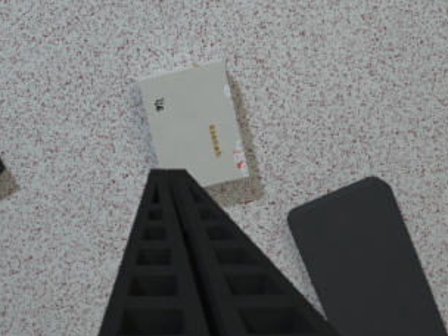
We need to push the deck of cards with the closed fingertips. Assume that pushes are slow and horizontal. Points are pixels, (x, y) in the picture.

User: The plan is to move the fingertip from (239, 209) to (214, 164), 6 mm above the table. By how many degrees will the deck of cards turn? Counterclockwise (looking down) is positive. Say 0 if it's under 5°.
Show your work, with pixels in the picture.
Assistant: In the picture, it goes mostly up.
The center of mass is at (192, 126).
The push's line passes through the center of mass.
Pushing up, through the center of mass, slides it with almost no turn.
Answer: 0
